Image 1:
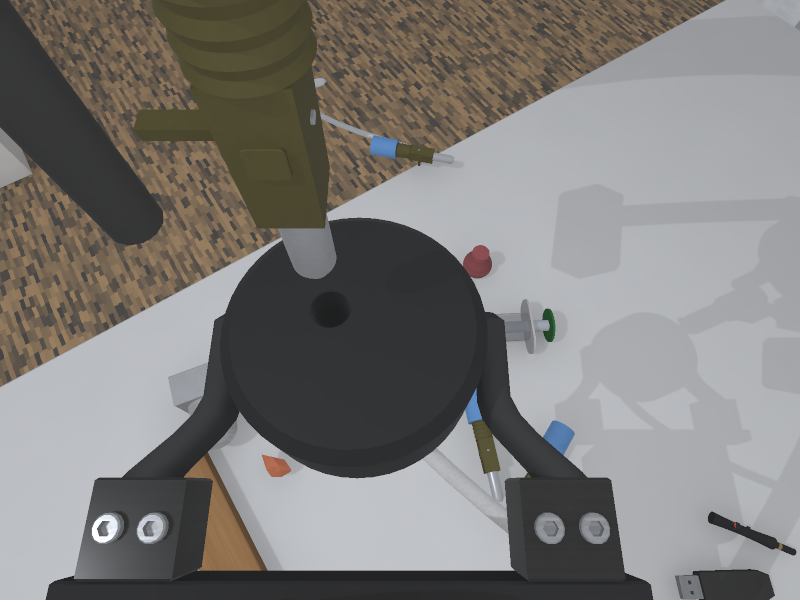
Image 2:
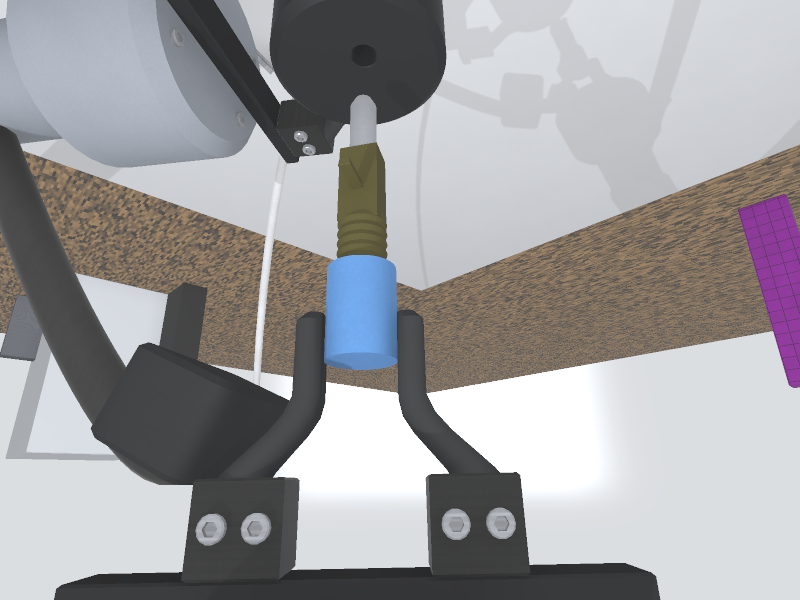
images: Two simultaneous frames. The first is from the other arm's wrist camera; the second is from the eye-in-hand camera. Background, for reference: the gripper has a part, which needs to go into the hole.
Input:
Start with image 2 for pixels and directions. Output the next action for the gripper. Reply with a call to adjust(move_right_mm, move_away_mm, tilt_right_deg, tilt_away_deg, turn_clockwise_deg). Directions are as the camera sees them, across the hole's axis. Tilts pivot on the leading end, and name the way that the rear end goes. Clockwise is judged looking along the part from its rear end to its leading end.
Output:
adjust(0.0, 0.1, 0, 0, 0)

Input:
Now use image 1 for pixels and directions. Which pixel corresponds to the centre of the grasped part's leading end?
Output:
(316, 266)

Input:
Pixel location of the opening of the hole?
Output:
(330, 308)

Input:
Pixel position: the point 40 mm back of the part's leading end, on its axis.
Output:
(243, 31)

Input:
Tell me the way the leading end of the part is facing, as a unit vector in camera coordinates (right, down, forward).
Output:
[0.00, 0.43, 0.90]

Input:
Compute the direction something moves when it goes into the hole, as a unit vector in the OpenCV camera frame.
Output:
[0.00, 0.43, 0.90]

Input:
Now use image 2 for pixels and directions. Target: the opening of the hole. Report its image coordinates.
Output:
(363, 56)

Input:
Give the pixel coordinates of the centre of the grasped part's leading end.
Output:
(363, 100)

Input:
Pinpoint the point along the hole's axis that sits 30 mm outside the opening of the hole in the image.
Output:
(363, 143)

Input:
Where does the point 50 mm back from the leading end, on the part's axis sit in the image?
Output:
(361, 270)

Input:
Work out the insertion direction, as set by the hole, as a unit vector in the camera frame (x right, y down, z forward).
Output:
[-0.02, -0.93, 0.36]

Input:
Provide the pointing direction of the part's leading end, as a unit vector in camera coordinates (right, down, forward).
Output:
[-0.02, -0.93, 0.36]

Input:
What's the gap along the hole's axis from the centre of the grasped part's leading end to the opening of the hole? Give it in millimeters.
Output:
16 mm

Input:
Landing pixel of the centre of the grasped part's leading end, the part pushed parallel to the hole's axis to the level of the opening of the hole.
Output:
(363, 55)

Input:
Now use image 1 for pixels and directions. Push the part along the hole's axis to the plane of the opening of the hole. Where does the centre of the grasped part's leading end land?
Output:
(329, 308)
